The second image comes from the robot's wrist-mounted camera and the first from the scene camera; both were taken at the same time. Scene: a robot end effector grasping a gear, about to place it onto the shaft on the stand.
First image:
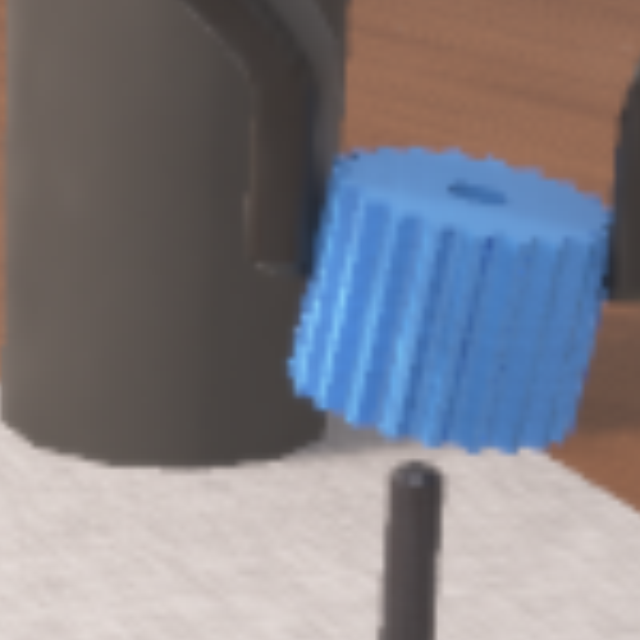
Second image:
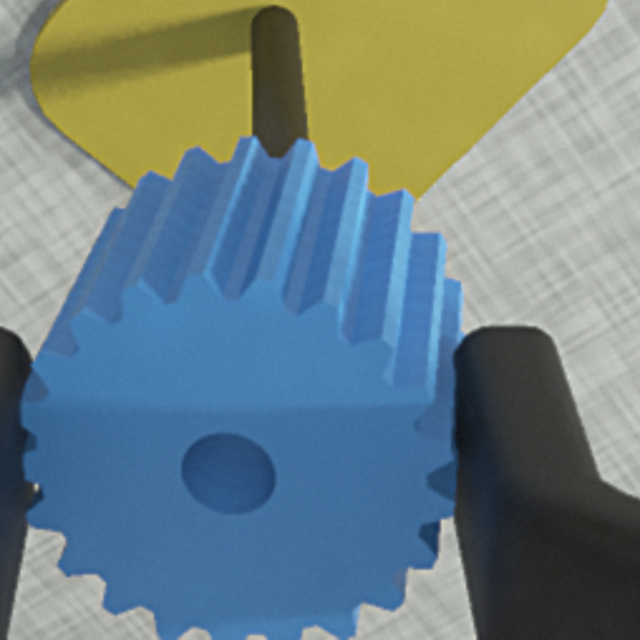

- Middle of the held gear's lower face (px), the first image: x=430, y=399
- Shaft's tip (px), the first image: x=417, y=467
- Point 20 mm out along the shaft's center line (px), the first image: x=429, y=277
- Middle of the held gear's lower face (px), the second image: x=273, y=310
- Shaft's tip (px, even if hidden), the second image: x=290, y=316
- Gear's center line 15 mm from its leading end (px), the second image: x=243, y=418
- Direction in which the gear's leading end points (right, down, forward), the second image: [0.15, -0.34, 0.93]
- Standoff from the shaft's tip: 9 mm
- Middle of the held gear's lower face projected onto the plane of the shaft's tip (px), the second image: x=271, y=253
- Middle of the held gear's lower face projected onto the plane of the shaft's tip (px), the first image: x=425, y=486
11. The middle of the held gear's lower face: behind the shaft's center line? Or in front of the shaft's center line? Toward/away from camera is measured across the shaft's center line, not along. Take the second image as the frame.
In front
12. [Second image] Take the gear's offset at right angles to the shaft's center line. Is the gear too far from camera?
No
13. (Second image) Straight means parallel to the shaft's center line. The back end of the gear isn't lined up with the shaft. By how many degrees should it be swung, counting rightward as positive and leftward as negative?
+9°
